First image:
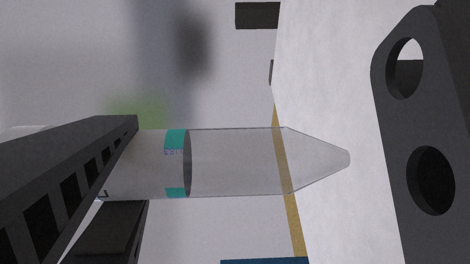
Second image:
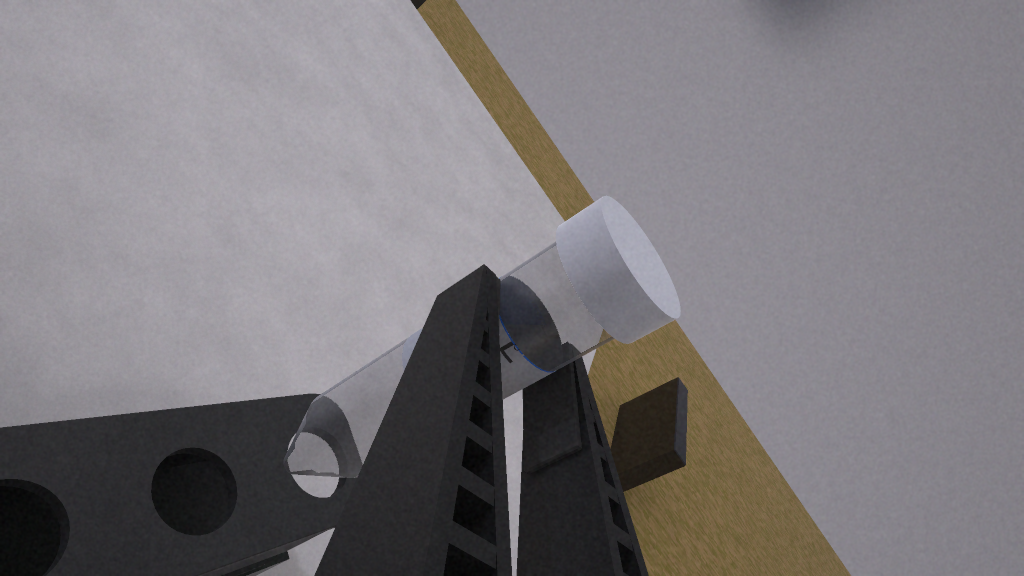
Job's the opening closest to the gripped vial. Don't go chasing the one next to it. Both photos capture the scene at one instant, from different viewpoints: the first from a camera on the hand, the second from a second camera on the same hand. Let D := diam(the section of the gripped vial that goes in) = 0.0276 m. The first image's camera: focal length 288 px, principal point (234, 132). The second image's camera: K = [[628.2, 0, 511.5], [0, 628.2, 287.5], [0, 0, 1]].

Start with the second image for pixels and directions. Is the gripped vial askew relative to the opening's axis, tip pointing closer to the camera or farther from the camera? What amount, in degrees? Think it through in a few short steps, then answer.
Tip at (292, 463)
50 mm back along its center line: (402, 398)
If it were straight, that would be at (402, 398)
The difference has a component of 0.0 px closer to the camera
At about 2.22 px/mm, that's 0.0 / 2.22 = 0.0 mm
Its rear end leans asin(0.0 / 50) = 0° that way
Answer: 0°
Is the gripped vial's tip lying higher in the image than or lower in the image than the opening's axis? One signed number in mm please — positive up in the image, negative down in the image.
-9.1
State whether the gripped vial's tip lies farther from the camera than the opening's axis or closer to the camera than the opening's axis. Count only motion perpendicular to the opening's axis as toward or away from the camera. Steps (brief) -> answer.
The second image: tip at (292, 463), opening at (196, 490)
The first image: tip at (346, 158), opening at (427, 179)
Let g be the gap along the axis, d the offset away from the second image's camera, and s the offset downward in the second image
s ≈ 9.1 mm
In the second image it looks 26.1 mm out along the axis: 0.57 g + 0.82 d - 0.03 s = 26.1
In the first image it looks 26.5 mm out along the axis: 0.82 g + 0.22 d - 0.53 s = 26.5
Solving: g = 36.3 mm, d = 6.9 mm
Answer: farther
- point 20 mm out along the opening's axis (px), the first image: (381, 181)
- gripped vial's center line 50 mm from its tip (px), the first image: (224, 162)
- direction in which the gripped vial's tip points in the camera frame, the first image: [1.00, -0.03, 0.04]
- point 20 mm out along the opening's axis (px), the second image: (231, 467)
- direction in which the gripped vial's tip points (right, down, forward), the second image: [-0.77, 0.49, 0.41]
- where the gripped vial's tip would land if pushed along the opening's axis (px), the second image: (226, 503)
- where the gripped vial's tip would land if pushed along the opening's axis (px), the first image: (433, 155)
